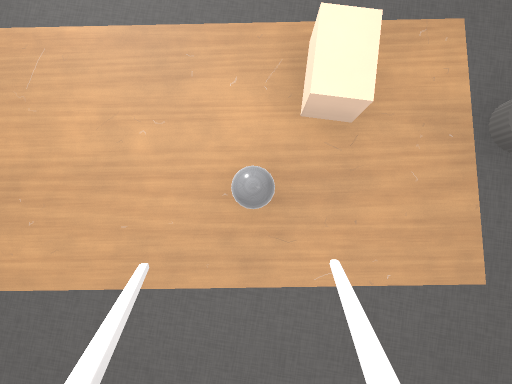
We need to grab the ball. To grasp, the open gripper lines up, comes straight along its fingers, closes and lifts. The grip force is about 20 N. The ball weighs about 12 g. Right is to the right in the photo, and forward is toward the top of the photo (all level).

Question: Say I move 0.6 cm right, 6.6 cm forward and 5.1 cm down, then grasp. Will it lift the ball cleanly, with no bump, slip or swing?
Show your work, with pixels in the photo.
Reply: Open fingertips: [188, 156] and [317, 153]
Their height above the table: 4.0 cm
Way in: clear.
Between the pads: nothing. They close 1.3 cm to the side of it.
Answer: No.
